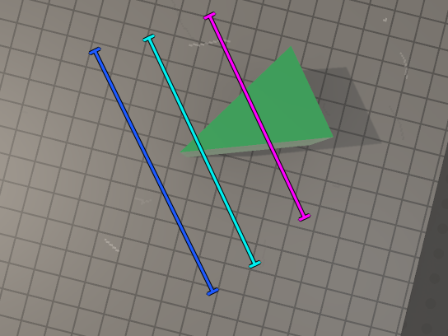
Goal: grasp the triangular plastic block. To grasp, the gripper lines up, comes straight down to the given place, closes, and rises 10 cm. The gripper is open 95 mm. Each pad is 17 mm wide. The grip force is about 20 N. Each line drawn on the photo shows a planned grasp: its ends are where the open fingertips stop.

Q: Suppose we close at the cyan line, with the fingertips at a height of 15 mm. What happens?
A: It's held firmly, and lifts cleanly.
